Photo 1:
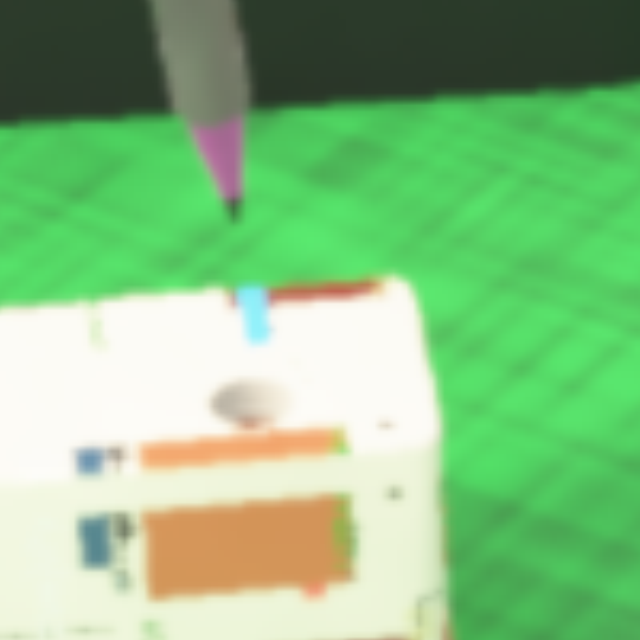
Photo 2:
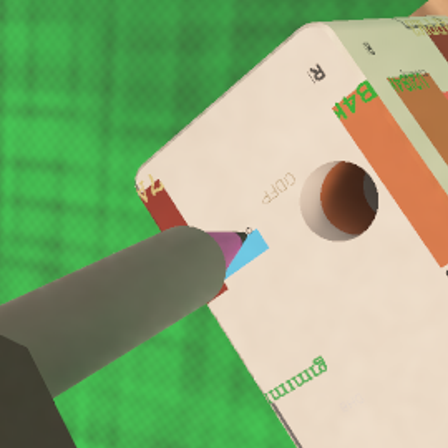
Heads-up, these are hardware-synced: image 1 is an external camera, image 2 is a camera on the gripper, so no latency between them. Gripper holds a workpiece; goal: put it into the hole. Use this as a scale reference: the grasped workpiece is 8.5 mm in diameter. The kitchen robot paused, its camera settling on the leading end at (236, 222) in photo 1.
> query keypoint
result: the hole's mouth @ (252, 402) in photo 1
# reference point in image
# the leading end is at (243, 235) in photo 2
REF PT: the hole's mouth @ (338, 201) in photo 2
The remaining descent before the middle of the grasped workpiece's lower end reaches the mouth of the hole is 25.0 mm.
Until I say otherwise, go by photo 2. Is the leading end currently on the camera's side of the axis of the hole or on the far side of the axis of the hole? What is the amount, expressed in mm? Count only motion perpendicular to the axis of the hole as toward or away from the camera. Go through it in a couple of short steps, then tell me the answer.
Photo 2: leading end at (243, 235), hole at (338, 201)
Photo 1: leading end at (236, 222), hole at (252, 402)
Let g be the gap along the axis, d the offset away from photo 2's camera, and s the offset downward in photo 2
s ≈ 0.9 mm
In photo 2 it looks 10.3 mm out along the axis: 0.43 g + 0.9 d - 0.01 s = 10.3
In photo 1 it looks 20.4 mm out along the axis: 0.82 g + 0.55 d + 0.15 s = 20.4
Solving: g = 25.1 mm, d = -0.5 mm
Answer: camera's side, 0.5 mm
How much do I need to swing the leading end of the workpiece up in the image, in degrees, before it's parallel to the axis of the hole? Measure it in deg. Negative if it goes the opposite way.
-5
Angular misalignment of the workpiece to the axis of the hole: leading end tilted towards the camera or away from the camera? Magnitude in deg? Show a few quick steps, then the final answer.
Leading end at (243, 235)
30 mm back along its center line: (135, 293)
If it were straight, that would be at (86, 280)
The difference has a component of 41.6 px towards the camera
At about 8.78 px/mm, that's 41.6 / 8.78 = 4.7 mm
Its back end leans asin(4.7 / 30) = 9° that way, so its leading end points away from the camera
Answer: away, 9 degrees
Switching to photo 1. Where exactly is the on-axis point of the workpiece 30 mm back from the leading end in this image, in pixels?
(195, 18)
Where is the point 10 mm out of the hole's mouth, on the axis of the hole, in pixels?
(249, 330)
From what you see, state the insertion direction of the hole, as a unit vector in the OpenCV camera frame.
[-0.04, 0.84, 0.54]
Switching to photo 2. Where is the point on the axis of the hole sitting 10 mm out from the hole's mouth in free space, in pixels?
(301, 211)
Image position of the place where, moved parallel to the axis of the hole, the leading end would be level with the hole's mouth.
(343, 207)
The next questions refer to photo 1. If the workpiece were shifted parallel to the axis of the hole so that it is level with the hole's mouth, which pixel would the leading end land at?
(244, 403)
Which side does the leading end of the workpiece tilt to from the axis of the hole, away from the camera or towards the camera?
away
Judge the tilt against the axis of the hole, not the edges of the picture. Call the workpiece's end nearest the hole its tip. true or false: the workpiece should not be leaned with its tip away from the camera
true
